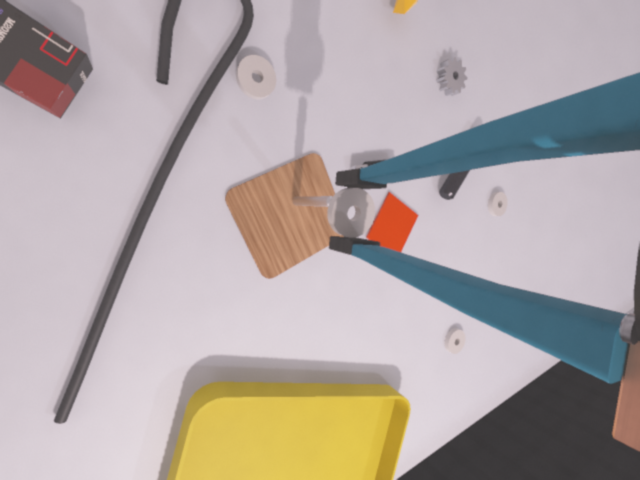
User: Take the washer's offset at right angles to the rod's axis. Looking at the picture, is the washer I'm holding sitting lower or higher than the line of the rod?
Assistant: lower

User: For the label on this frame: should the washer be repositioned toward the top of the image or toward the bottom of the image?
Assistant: Top

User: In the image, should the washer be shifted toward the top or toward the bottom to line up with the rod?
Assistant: Toward the top

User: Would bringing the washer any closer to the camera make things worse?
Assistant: Yes

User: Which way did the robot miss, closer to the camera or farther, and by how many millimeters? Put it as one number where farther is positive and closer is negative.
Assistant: -1.8 mm

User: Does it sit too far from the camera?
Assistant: No.

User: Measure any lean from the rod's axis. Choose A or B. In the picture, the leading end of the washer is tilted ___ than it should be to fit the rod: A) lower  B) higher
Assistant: B

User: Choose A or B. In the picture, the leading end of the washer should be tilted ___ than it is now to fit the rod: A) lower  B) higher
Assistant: A
